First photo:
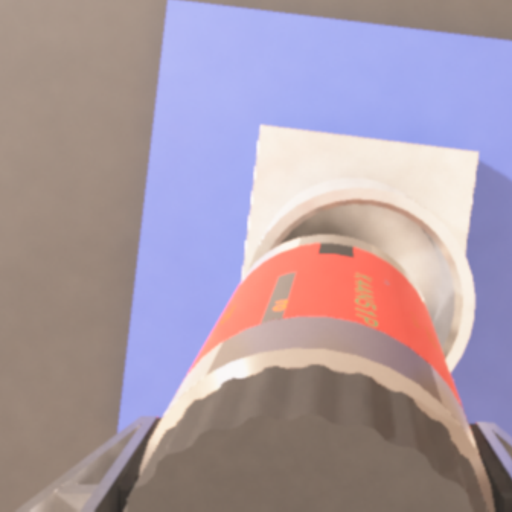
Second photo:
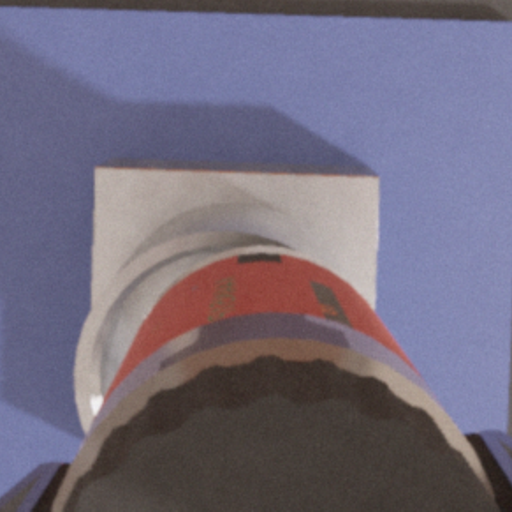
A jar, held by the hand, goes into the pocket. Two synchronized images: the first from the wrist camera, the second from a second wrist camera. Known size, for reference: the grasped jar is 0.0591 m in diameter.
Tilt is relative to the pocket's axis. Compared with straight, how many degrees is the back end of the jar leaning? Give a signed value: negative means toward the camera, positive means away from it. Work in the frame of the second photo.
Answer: -5°
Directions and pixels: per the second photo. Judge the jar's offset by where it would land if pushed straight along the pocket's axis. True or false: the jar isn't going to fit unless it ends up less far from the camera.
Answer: False
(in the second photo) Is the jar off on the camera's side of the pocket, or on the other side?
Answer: the camera's side
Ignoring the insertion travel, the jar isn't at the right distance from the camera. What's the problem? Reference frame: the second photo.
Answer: It's too close to the camera.
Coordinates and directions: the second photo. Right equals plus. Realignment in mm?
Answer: -8.6 mm
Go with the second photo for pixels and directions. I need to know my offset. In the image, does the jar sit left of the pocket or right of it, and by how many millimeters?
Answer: Right of it, 8.6 mm
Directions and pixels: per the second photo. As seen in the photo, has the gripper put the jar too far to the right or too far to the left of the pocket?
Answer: It has put it too far to the right.
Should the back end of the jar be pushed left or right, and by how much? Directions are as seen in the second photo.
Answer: Left, 3°
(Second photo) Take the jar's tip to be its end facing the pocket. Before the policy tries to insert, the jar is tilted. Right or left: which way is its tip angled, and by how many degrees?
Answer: Left, 3 degrees
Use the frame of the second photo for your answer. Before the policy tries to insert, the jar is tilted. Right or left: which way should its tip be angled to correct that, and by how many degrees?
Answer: Right, 3 degrees
